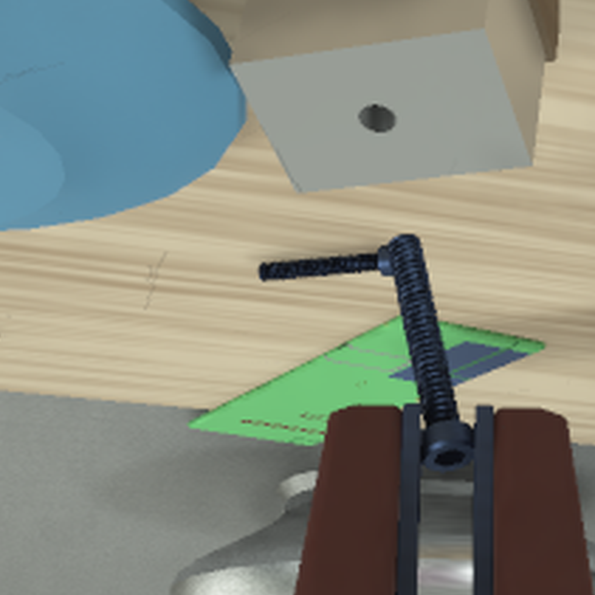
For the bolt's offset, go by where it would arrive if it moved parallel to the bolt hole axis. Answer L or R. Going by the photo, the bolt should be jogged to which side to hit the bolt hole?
L
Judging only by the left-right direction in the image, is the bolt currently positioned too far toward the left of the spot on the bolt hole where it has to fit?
No
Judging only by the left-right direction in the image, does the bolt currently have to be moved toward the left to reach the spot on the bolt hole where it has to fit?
Yes
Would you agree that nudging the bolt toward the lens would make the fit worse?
Yes
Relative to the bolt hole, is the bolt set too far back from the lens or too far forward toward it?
Too far forward toward the lens, 4.4 mm.
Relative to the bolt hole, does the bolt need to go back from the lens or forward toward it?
Back from the lens, 4.4 mm.
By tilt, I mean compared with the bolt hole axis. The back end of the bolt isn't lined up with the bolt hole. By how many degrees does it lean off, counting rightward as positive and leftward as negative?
+17°
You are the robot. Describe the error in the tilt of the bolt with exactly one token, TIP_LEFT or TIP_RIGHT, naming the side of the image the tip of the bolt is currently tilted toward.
TIP_LEFT
